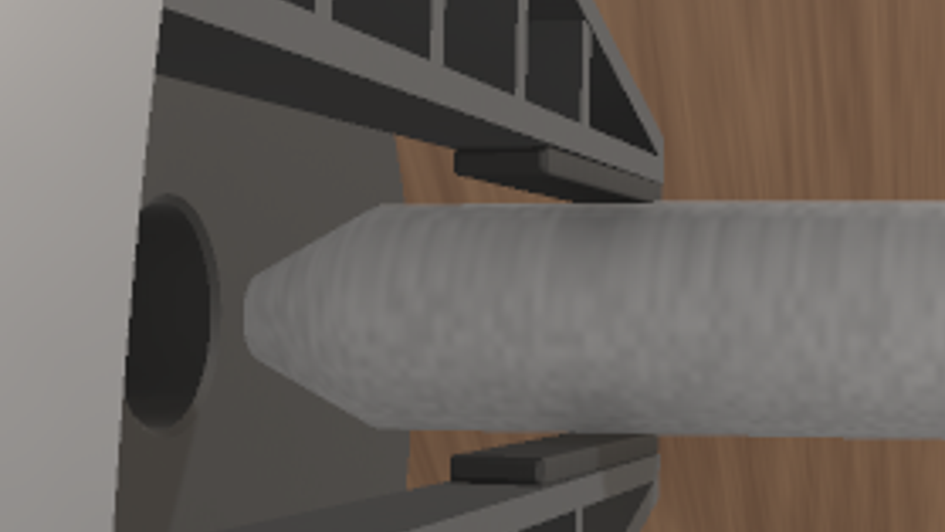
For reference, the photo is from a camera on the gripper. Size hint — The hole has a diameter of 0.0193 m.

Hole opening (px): (169, 316)
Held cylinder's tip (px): (261, 316)
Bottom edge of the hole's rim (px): (168, 430)
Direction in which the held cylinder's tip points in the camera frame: [-0.99, -0.01, 0.16]
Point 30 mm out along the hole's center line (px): (504, 319)
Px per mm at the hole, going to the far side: 5.3
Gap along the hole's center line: 8.5 mm
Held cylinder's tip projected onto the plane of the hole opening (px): (171, 316)

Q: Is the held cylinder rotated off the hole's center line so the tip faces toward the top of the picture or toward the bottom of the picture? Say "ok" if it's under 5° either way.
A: ok
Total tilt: 0°
